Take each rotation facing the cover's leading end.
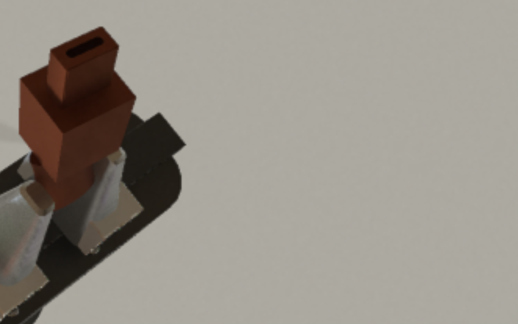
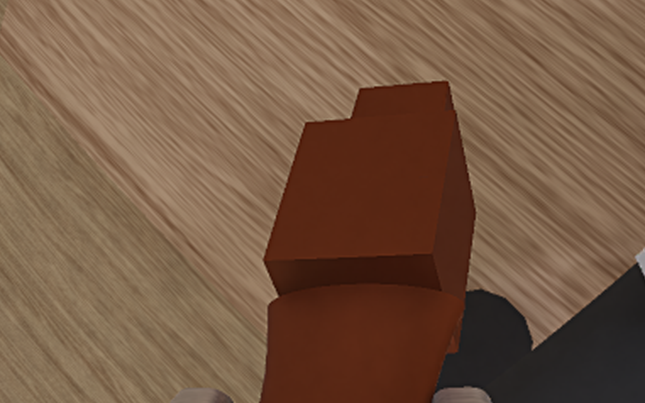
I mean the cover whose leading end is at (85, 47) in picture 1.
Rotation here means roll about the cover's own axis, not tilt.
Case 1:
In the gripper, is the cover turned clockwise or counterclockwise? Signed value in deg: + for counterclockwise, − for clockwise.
-9

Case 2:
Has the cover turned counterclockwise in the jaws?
no
